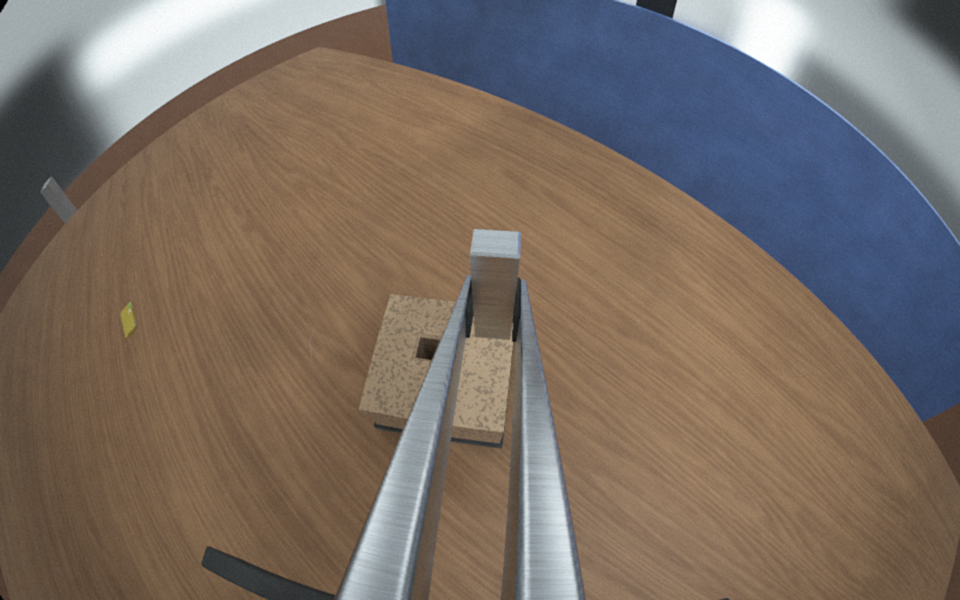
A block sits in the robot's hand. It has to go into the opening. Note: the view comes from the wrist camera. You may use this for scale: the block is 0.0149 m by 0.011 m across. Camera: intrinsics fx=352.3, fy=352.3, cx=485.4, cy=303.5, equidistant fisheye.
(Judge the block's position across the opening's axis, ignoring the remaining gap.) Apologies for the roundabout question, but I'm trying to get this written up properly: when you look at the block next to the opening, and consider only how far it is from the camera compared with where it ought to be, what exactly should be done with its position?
Move it farther from the camera
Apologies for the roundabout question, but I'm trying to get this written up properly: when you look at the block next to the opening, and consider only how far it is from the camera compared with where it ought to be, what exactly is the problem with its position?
It's too close to the camera
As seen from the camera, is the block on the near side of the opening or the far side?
near
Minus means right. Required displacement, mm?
29.8 mm
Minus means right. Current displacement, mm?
-29.8 mm
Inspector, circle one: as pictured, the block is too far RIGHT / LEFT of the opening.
Right
